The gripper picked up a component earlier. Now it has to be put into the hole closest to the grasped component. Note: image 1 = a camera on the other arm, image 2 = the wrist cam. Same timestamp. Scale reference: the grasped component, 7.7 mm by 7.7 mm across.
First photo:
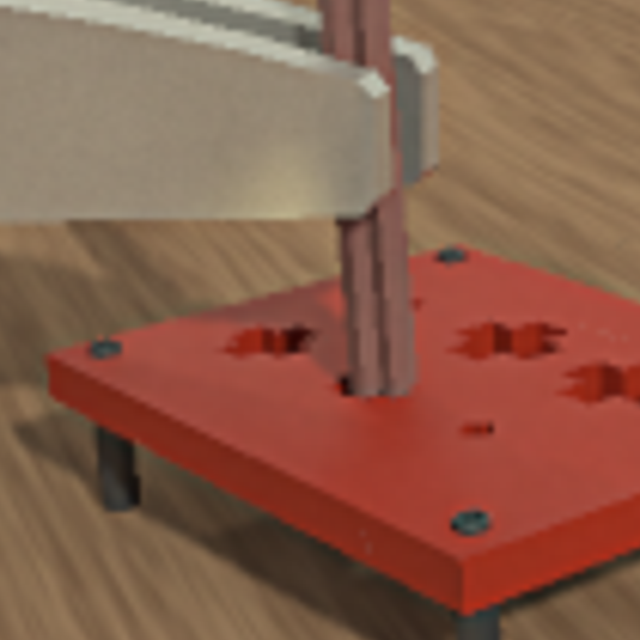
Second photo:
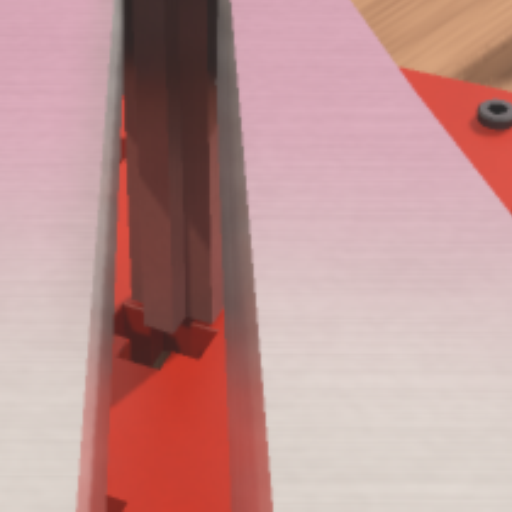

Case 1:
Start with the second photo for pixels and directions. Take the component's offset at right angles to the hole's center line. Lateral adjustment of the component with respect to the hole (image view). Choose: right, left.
Left

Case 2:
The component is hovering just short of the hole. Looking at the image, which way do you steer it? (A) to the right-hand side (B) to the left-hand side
B

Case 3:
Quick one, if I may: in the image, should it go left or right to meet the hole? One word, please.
left

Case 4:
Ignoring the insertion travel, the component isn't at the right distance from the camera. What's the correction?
Bring it closer to the camera.

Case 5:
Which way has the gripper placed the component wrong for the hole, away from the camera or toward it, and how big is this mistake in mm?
Away from the camera, 3 mm.

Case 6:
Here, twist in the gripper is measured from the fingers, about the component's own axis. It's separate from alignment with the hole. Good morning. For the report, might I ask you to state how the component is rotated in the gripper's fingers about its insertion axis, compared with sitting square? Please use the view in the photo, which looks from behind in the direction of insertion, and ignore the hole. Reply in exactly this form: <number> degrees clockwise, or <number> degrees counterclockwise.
26 degrees clockwise
